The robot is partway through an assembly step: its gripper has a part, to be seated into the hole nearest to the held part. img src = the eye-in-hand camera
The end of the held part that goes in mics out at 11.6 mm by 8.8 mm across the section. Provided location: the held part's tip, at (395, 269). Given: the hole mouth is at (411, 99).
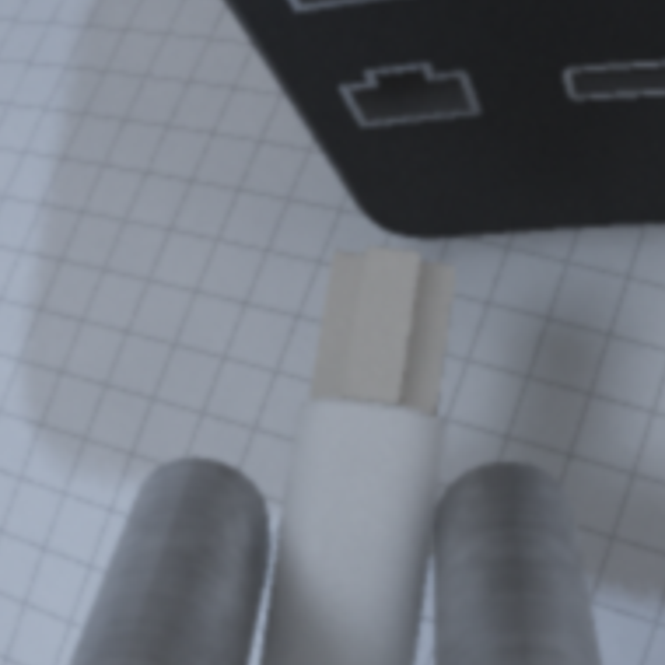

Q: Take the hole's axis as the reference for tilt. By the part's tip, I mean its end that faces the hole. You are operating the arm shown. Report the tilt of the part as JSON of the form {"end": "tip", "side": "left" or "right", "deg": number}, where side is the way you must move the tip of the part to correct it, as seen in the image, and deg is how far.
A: {"end": "tip", "side": "left", "deg": 7}

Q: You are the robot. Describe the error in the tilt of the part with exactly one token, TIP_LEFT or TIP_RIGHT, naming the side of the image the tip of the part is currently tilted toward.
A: TIP_RIGHT

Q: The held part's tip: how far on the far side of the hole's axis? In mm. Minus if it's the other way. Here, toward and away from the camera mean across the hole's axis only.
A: -2.0

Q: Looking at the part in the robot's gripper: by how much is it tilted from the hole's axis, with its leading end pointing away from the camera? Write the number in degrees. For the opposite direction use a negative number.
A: -3

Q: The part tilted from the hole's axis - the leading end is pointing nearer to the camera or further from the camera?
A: nearer

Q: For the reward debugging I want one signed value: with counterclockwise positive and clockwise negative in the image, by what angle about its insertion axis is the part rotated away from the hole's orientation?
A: -13°

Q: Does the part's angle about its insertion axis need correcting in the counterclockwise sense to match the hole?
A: Yes.

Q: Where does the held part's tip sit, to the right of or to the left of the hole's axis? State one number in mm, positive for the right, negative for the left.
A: -1.1

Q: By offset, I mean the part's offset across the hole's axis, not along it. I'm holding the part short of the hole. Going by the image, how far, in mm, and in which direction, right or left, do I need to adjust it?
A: 1.1 mm, right
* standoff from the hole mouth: 21.0 mm
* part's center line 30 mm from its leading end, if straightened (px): (388, 576)
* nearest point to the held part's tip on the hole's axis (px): (406, 277)
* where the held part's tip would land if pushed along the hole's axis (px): (400, 88)
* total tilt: 7 deg
